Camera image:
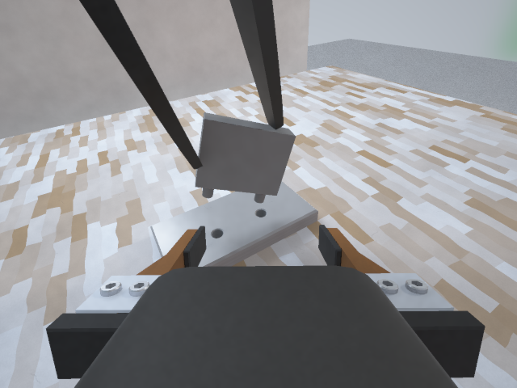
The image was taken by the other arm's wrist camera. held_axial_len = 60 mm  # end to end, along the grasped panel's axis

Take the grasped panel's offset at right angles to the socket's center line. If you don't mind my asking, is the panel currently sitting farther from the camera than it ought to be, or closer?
farther
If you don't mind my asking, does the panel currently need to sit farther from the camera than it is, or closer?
closer
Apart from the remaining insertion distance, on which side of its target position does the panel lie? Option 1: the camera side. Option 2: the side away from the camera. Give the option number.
2
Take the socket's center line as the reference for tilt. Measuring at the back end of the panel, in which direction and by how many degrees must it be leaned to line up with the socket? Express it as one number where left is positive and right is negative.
+19°
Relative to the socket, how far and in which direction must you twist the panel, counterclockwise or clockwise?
Twist it 20° counterclockwise.
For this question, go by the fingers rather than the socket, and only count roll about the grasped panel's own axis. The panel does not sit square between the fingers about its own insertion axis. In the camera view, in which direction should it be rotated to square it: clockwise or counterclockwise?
Counterclockwise
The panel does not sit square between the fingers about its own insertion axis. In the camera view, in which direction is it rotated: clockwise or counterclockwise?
Clockwise
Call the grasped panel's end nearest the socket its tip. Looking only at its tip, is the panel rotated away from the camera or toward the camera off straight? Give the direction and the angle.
Toward the camera, 6°
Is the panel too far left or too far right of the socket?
left
